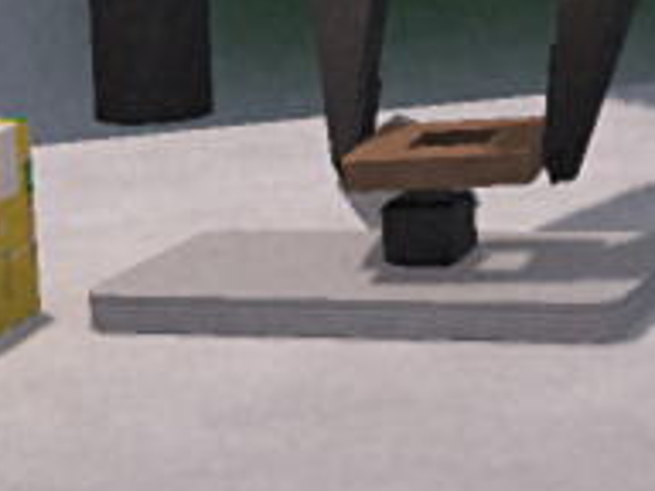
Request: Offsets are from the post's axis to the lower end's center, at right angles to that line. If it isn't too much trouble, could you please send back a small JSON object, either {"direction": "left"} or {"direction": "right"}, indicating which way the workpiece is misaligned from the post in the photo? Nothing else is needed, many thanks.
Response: {"direction": "right"}
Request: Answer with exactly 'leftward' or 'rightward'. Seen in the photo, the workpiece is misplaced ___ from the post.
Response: rightward
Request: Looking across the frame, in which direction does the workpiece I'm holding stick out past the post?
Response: To the right.
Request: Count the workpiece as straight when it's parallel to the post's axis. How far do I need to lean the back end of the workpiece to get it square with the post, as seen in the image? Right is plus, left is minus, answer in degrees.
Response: 2°
